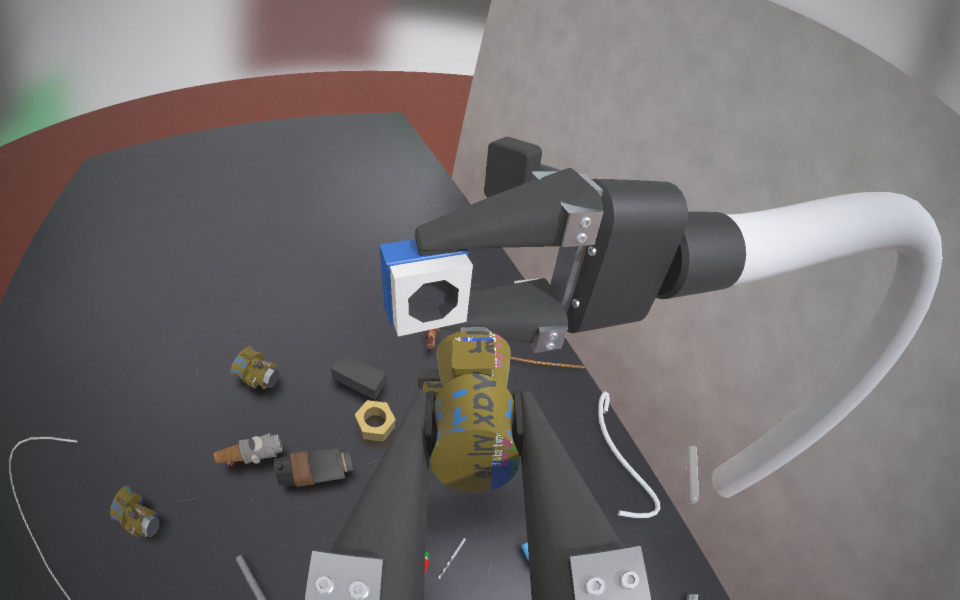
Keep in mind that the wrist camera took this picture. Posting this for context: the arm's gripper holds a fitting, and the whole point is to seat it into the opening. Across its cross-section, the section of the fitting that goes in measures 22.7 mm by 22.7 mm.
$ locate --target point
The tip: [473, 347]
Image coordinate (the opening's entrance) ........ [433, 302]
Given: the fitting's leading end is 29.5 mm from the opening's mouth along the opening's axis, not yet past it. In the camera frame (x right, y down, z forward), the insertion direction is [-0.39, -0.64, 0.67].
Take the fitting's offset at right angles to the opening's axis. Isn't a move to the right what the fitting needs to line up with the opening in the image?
No
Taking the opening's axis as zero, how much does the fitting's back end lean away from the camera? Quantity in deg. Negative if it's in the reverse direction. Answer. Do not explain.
-10
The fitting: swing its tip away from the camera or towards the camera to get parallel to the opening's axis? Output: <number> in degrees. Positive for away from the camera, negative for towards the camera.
-10
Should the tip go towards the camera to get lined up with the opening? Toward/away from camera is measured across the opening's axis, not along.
yes
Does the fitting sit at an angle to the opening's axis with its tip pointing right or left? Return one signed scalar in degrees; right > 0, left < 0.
19
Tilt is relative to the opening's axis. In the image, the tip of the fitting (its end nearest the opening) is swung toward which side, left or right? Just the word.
right
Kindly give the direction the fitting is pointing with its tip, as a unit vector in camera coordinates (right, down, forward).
[-0.02, -0.63, 0.77]
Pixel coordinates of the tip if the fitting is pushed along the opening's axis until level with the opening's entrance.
[448, 299]
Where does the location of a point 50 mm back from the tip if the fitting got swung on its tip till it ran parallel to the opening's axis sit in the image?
[531, 454]
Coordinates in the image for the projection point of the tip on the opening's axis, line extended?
[457, 350]
